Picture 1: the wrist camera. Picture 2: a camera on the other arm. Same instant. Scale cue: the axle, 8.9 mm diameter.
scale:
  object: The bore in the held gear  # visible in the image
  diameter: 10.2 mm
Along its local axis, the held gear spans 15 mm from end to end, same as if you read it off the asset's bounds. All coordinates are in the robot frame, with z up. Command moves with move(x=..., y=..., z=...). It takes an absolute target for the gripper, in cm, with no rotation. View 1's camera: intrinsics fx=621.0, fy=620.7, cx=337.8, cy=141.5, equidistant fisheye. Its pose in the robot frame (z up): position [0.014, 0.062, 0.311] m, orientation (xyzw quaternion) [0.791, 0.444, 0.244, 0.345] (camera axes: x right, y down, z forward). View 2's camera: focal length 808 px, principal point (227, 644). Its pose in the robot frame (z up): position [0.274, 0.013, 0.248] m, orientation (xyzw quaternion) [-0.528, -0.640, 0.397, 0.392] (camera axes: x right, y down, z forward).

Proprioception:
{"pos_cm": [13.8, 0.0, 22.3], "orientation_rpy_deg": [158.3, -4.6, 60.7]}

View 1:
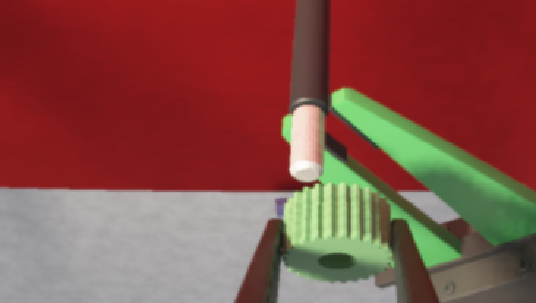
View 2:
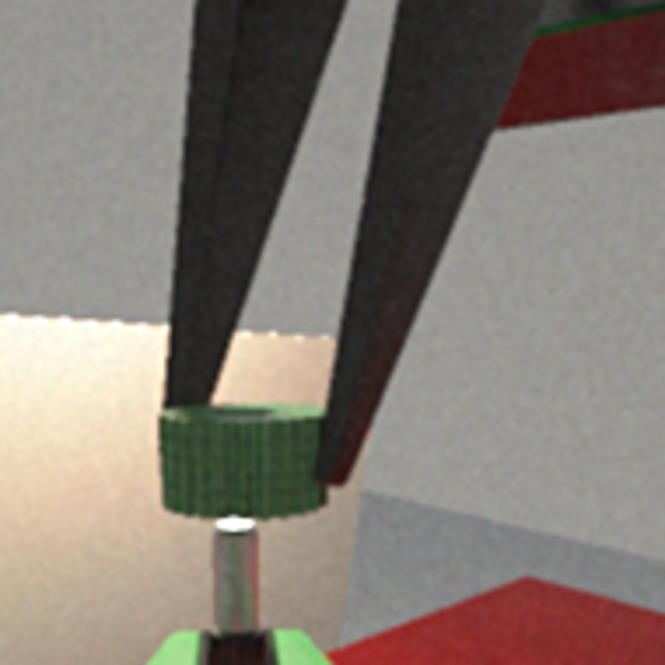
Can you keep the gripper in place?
move(x=13.8, y=0.0, z=22.3)

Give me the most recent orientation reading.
[158.3, -4.6, 60.7]

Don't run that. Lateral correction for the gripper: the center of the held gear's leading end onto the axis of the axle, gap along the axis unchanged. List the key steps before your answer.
Now at [13.8, 0.0, 22.3]
Move by [-1.1, -0.3, 0.0]
x: 13.8 - 1.1 = 12.7
y: 0.0 - 0.3 = -0.3
z: 22.3 + 0.0 = 22.3
So: move(x=12.7, y=-0.3, z=22.3)
